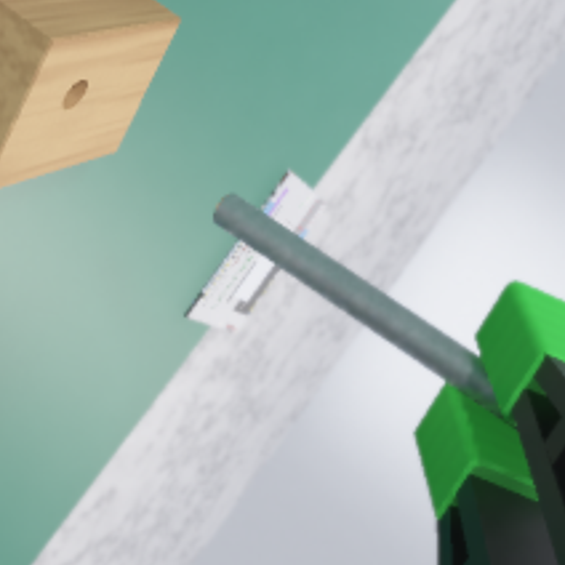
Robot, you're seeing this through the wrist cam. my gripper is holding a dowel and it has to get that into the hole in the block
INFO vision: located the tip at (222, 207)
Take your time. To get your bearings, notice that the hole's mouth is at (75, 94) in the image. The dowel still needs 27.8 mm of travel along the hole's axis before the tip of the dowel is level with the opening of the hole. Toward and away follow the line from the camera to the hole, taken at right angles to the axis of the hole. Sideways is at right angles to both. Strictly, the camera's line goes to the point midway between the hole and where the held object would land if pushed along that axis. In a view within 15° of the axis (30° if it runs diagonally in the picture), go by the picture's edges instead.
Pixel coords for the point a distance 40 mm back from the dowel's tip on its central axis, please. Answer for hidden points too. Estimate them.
(479, 379)

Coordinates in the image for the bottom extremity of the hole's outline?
(64, 109)

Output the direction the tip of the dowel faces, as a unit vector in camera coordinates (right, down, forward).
[-0.76, -0.43, 0.48]

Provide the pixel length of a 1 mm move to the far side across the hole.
2.9

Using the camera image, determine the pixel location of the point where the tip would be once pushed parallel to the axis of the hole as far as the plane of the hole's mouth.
(75, 95)

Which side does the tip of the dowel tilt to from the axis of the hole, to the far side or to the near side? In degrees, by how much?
far side, 5 degrees

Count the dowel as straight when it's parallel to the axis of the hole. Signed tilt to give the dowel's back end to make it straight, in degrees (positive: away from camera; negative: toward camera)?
+5°

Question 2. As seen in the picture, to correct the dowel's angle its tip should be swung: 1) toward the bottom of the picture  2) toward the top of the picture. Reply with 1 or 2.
2

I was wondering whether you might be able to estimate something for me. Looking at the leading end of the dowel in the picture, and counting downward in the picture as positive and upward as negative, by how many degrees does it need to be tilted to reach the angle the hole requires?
-3°
